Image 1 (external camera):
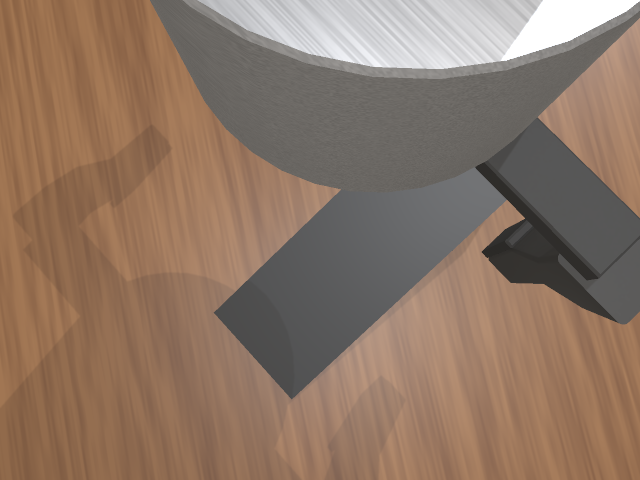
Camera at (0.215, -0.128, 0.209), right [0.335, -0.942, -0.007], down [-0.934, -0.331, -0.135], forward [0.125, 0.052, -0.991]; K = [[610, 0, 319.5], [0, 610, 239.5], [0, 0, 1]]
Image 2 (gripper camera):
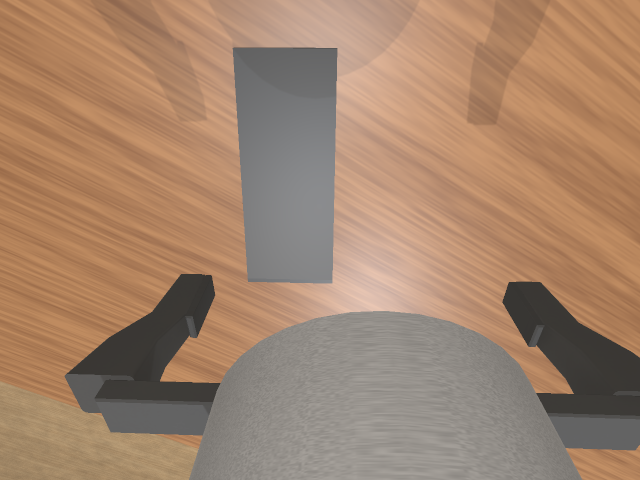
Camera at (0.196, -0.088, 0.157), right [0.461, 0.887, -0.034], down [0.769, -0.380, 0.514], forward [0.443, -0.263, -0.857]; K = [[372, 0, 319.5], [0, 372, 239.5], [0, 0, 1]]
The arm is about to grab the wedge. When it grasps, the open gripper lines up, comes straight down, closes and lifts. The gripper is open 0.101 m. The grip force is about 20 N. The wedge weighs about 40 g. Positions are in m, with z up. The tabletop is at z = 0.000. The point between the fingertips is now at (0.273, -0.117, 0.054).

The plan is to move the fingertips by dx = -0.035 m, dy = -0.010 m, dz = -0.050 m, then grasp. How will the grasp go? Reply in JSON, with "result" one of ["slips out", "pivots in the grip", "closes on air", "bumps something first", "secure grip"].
{"result": "secure grip"}

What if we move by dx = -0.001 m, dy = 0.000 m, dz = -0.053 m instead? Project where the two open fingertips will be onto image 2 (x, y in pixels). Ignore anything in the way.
(244, 214) and (459, 218)

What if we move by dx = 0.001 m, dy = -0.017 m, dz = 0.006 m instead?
(170, 314) and (461, 321)

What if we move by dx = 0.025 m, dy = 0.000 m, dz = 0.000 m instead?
(252, 332) and (521, 339)
